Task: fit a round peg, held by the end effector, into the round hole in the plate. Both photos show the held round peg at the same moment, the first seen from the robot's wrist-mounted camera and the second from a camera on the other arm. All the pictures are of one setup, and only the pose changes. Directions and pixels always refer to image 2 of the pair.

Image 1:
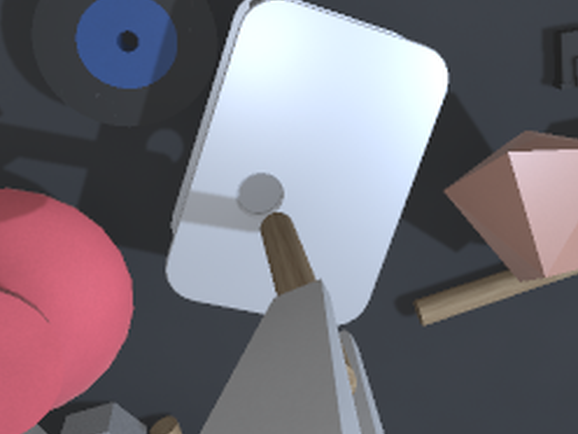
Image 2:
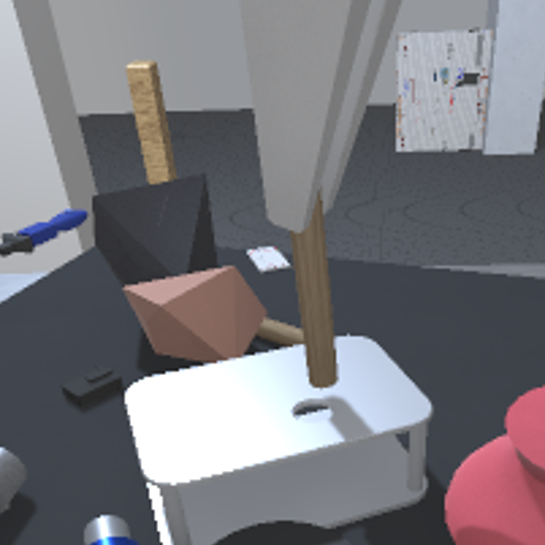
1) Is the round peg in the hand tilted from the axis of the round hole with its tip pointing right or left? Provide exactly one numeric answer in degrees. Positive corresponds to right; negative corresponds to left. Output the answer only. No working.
+3

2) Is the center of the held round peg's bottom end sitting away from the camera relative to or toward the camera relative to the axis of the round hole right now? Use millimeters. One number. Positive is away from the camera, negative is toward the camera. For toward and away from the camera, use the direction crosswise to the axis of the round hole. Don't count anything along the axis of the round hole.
+7
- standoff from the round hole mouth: 6 mm

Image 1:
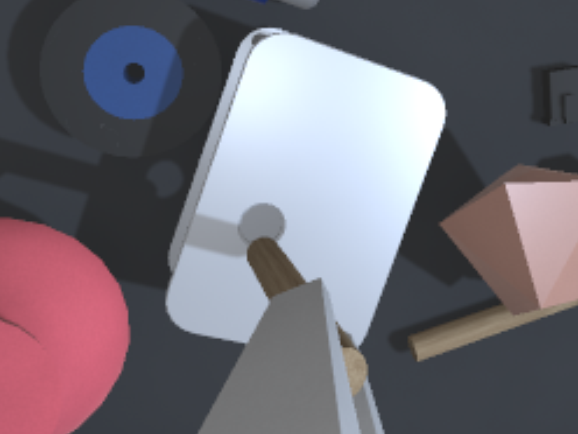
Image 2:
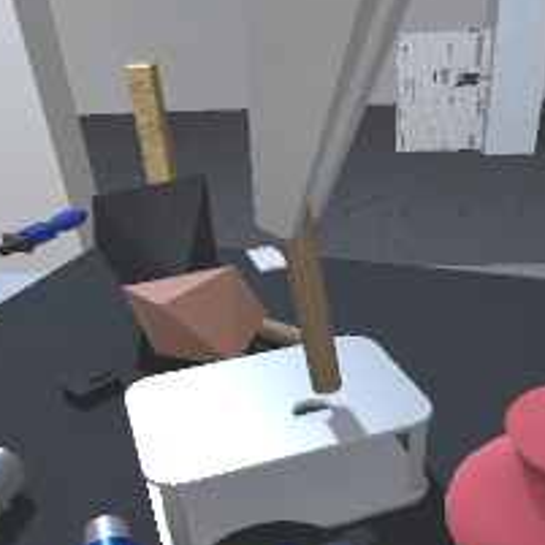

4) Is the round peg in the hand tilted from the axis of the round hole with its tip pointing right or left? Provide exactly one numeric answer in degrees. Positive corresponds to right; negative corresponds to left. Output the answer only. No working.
+7

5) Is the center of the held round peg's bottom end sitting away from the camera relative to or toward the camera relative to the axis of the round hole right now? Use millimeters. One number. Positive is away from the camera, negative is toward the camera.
+3
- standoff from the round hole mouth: 6 mm

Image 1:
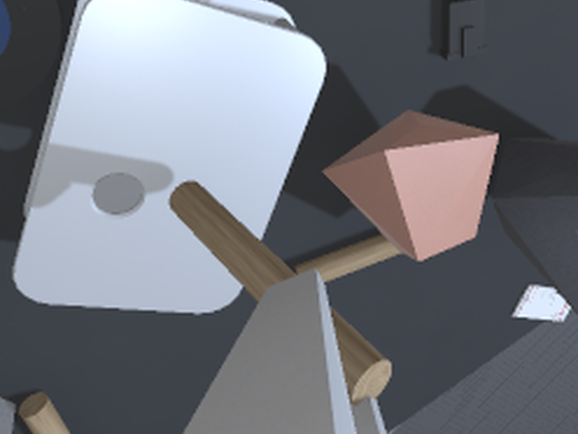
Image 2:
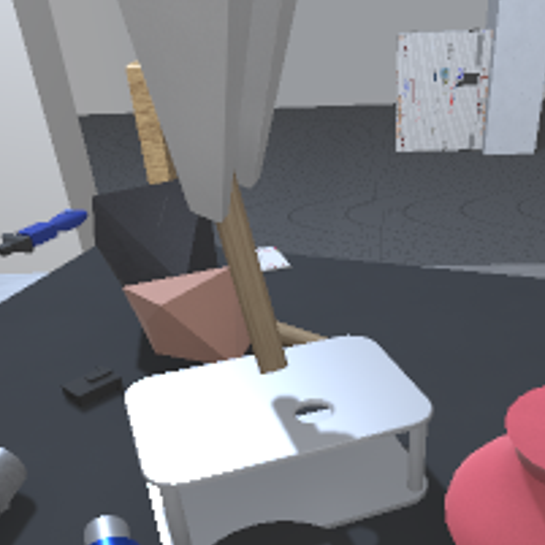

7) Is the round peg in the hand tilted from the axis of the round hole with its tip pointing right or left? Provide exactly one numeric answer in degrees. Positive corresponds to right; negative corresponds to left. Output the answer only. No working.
+10

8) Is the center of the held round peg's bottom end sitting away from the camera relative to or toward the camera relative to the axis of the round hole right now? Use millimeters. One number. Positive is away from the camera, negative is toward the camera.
+11
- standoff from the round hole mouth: 8 mm

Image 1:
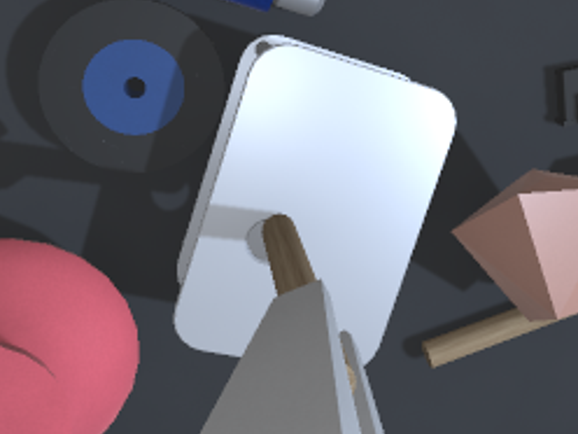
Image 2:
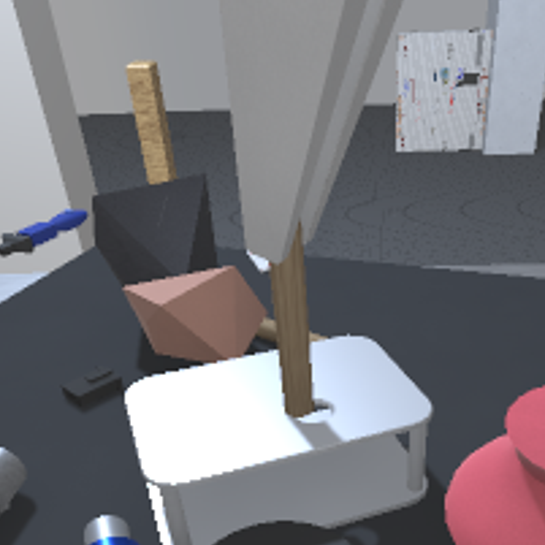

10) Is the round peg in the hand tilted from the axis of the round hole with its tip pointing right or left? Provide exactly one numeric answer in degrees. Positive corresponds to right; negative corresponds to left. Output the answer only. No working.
0

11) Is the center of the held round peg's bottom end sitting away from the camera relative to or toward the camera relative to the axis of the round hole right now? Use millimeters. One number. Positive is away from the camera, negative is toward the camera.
0
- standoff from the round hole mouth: 1 mm

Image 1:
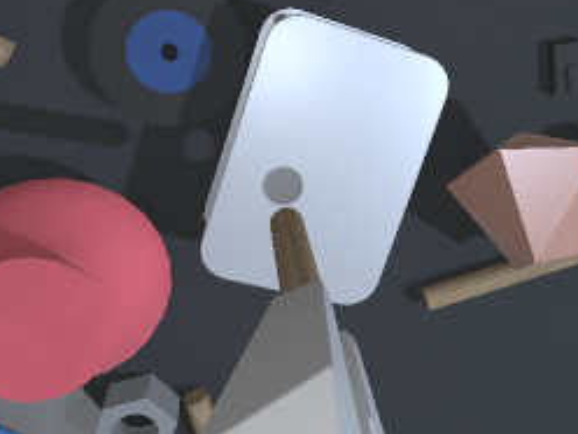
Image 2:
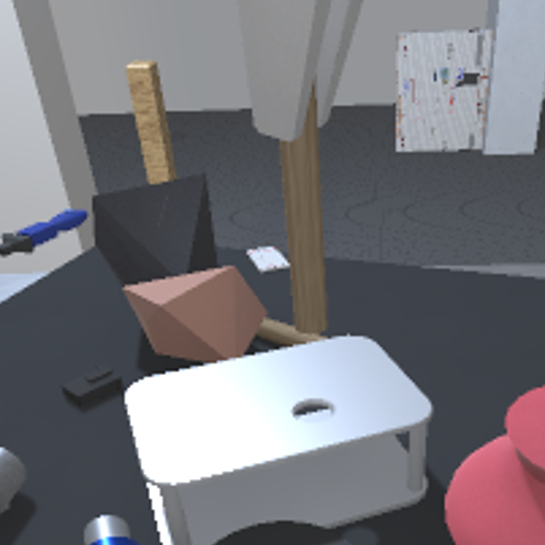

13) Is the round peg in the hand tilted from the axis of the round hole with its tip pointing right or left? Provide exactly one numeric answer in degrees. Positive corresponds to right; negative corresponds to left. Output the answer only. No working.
0

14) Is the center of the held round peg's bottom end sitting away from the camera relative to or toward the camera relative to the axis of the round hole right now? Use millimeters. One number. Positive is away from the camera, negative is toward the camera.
-1
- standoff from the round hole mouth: 27 mm

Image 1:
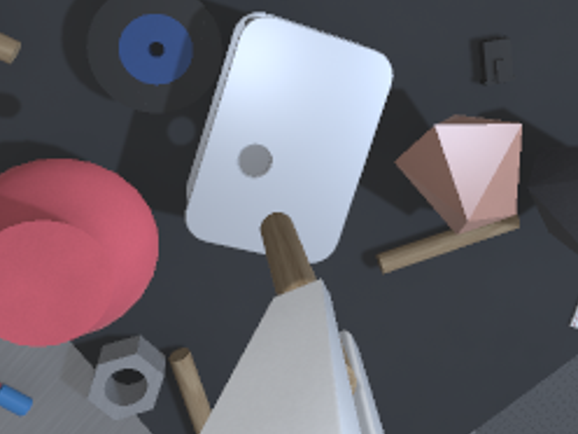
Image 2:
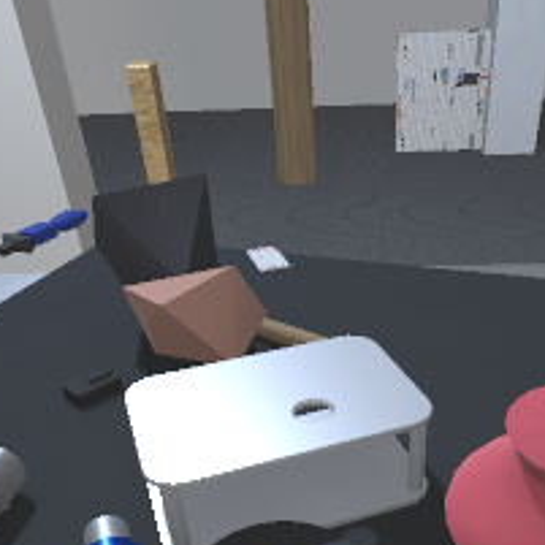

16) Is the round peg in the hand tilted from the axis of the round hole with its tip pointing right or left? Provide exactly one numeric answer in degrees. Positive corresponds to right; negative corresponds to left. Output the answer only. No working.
0

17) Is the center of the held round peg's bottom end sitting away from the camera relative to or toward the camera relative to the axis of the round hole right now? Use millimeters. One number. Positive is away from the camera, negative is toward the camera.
0
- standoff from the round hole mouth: 64 mm
